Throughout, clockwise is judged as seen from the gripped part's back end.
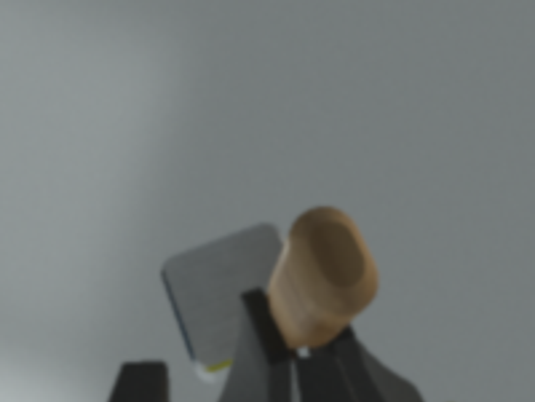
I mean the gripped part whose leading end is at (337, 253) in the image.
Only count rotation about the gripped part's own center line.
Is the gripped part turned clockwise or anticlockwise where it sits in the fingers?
clockwise
